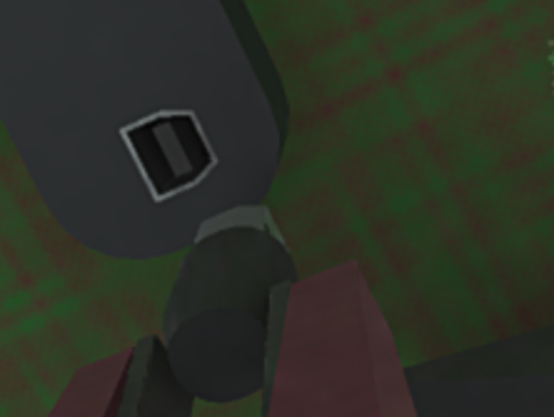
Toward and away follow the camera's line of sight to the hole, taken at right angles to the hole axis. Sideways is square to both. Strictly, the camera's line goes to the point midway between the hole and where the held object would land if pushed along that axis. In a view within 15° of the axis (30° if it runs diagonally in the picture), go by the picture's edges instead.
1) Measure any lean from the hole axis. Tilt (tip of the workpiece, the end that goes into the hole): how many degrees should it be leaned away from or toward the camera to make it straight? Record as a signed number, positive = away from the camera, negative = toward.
-2°
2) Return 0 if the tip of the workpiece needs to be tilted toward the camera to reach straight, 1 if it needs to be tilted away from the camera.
0
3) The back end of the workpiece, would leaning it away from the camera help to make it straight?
Yes
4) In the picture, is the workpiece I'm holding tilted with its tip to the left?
Yes
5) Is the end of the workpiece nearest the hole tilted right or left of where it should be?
left
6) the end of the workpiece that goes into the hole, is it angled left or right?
left
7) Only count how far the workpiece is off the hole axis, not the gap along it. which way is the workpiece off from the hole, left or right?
right
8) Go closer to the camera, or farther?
Closer.
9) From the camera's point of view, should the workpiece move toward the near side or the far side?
Toward the near side.
